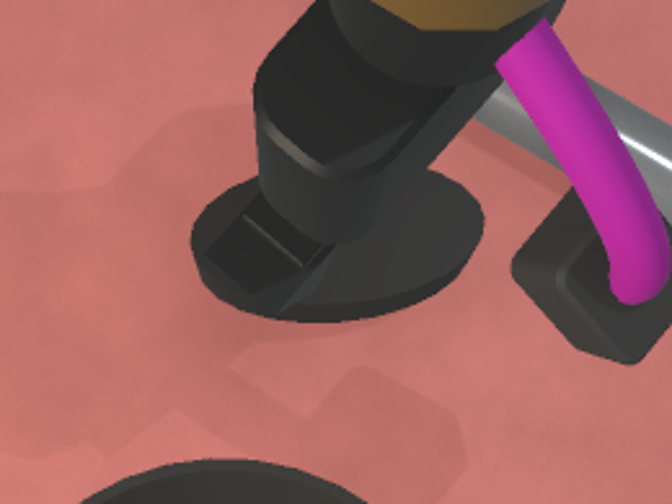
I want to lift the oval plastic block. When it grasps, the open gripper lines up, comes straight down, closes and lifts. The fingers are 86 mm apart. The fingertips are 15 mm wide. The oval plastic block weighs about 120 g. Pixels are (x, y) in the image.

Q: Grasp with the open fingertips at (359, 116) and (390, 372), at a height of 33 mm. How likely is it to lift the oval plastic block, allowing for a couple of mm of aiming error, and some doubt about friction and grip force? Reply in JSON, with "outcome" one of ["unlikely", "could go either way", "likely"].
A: {"outcome": "could go either way"}
